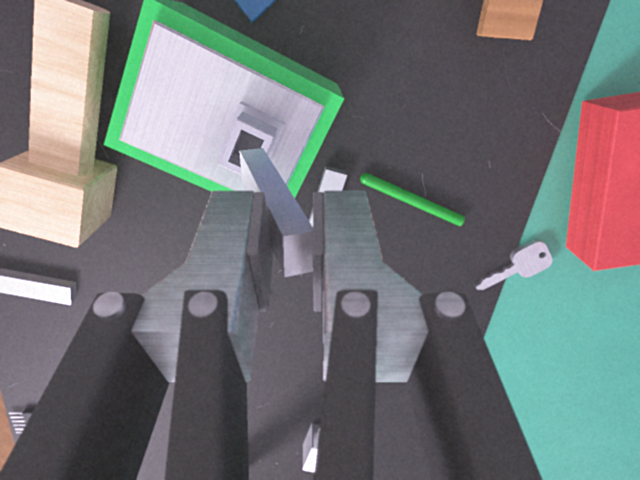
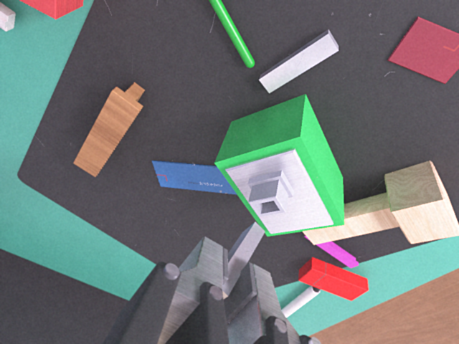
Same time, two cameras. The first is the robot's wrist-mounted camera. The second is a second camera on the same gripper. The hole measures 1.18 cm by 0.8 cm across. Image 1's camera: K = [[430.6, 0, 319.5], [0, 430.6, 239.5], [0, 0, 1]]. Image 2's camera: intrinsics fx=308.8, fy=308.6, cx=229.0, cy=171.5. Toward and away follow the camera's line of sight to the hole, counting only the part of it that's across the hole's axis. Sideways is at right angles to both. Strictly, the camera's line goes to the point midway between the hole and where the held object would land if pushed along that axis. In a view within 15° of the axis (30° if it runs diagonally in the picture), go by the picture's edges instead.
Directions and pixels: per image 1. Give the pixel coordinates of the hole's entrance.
(245, 151)
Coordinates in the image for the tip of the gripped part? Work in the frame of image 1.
(252, 166)
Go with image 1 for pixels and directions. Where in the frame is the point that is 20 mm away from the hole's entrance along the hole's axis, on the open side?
(236, 169)
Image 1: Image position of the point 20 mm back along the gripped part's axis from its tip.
(270, 199)
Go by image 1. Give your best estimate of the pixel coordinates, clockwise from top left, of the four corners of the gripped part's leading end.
(239, 150), (263, 148), (264, 181), (242, 184)
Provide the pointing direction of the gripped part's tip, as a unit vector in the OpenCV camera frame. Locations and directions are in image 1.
[-0.34, -0.54, 0.77]
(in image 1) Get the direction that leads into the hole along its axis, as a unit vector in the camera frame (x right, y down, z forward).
[-0.02, -0.44, 0.90]
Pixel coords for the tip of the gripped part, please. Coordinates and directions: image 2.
(253, 231)
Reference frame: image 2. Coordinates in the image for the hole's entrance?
(266, 207)
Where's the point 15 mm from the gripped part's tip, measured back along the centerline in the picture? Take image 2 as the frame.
(242, 249)
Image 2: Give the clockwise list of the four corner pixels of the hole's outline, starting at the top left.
(254, 204), (273, 200), (280, 210), (260, 214)
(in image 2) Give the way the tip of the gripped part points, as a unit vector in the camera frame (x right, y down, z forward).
[0.40, -0.37, 0.83]
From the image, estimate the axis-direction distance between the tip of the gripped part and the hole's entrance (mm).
18.9
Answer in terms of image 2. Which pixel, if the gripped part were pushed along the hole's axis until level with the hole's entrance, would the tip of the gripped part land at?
(259, 203)
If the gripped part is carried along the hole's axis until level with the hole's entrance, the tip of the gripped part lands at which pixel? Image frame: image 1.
(259, 149)
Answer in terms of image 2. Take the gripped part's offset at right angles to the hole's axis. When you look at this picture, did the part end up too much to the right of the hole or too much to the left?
left
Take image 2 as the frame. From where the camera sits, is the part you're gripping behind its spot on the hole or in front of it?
In front
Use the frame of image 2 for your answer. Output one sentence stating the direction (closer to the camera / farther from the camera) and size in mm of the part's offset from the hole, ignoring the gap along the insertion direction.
The part is 1.8 mm closer to the camera.
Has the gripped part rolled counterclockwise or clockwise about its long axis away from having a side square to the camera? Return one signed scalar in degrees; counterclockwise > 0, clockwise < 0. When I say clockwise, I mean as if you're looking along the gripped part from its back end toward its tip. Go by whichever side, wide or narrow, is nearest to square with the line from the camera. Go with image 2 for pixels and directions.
-15.0
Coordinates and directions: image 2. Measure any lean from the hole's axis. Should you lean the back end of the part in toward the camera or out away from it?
away
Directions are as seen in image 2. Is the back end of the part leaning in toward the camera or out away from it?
toward
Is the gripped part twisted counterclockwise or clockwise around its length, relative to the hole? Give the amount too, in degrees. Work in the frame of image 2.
26.3 degrees counterclockwise
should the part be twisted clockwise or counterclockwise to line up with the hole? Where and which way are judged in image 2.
clockwise
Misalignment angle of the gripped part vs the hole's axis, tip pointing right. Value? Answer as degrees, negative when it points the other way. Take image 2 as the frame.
12.0
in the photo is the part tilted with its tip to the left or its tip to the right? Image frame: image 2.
right
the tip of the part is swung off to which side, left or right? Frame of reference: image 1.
left
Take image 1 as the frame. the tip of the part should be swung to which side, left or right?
right
